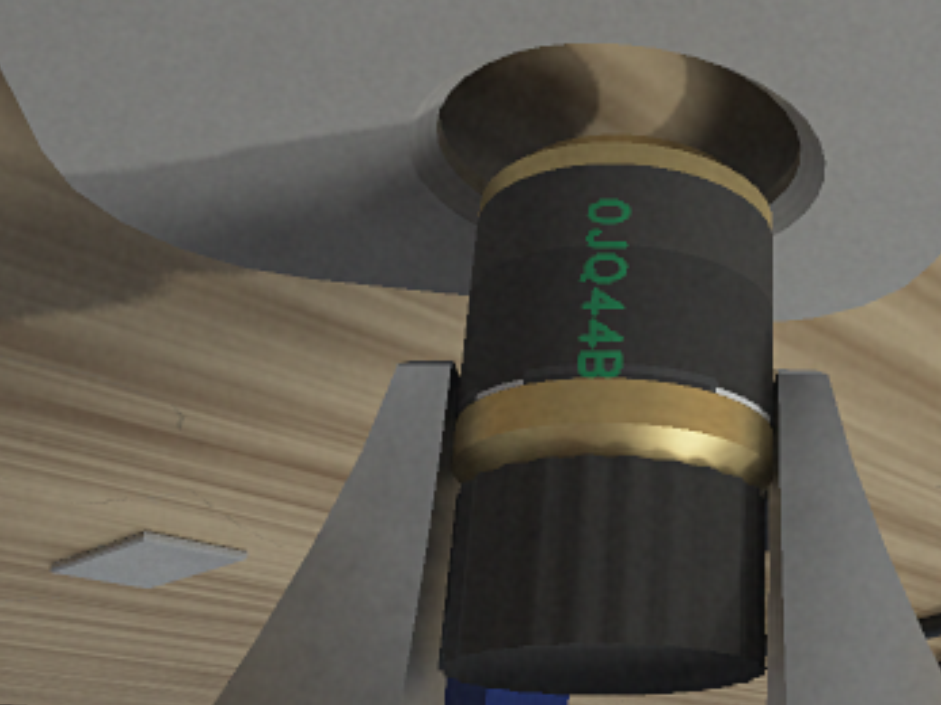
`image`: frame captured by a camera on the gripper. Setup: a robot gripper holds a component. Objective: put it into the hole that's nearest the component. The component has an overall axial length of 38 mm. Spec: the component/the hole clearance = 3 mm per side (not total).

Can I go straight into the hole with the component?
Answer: Yes. It's lined up and straight, so push it straight in.
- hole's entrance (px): (621,170)
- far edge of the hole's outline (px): (616,253)
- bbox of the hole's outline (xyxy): [435, 61, 799, 253]
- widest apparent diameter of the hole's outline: 367 px
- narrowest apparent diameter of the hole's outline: 191 px
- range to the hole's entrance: 10.3 cm
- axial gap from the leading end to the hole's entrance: 2.0 mm
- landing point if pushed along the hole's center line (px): (630,179)
